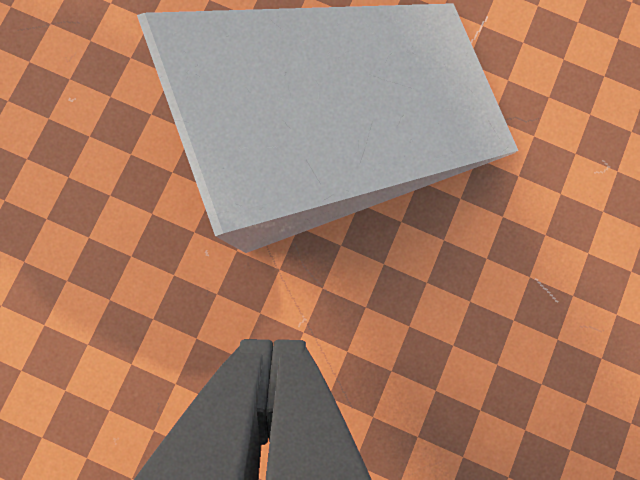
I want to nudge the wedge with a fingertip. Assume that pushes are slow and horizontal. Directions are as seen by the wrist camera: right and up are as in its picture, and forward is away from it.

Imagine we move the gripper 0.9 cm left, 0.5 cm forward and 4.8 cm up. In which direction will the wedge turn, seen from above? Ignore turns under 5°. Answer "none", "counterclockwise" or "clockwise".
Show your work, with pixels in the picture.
The push goes from (274, 357) to (245, 190).
In the picture, it goes mostly up.
The center of mass is at (313, 122). Projected to the push's height, it's at (313, 113).
The push's line passes left of the center of mass.
Pushing up, left of the center of mass, turns it clockwise.
Answer: clockwise

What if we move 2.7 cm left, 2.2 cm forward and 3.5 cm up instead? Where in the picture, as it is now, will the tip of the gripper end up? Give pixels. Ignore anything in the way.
(201, 234)
